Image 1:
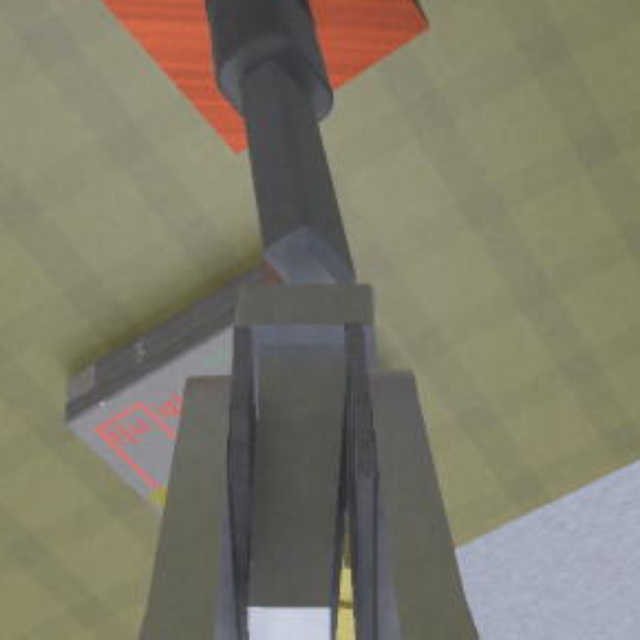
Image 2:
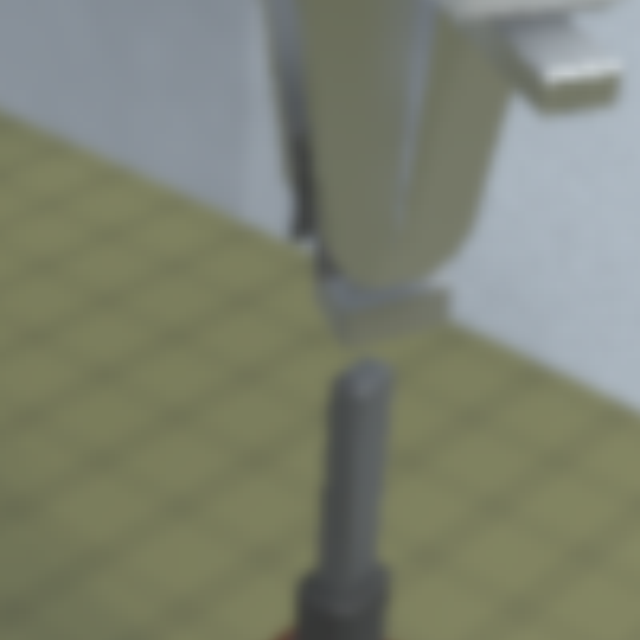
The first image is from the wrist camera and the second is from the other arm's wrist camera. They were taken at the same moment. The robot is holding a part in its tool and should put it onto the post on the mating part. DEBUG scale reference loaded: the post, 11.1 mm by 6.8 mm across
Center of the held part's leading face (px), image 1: [308, 357]
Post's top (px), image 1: [312, 277]
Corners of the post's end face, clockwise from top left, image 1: [278, 263], [306, 245], [346, 290], [318, 307]
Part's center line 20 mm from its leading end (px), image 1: [301, 477]
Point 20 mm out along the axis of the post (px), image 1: [336, 396]
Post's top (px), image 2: [363, 368]
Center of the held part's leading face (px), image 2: [381, 310]
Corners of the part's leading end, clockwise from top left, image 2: [311, 296], [417, 270], [452, 324], [344, 353]
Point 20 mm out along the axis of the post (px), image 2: [372, 262]
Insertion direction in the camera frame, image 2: [-0.04, 0.81, 0.58]
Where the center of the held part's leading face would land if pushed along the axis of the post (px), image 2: [375, 372]
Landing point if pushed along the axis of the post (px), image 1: [296, 288]

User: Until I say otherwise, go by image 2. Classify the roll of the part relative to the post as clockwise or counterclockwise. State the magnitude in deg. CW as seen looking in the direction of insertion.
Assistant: 34 degrees clockwise

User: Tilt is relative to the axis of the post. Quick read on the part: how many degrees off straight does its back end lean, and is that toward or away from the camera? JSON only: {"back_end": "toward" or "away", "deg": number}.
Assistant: {"back_end": "toward", "deg": 11}

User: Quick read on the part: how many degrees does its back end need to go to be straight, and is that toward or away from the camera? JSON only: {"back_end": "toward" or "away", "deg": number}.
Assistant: {"back_end": "away", "deg": 11}

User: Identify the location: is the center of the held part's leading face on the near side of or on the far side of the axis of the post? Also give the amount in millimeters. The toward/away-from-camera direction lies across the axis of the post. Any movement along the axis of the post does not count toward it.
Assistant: 1.1 mm to the near side

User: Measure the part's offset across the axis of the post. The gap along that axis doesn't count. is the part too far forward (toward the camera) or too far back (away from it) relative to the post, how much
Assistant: too far forward, 1.1 mm

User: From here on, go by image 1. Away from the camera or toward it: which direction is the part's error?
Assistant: Away from the camera.

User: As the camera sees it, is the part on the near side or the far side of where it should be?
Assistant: the far side
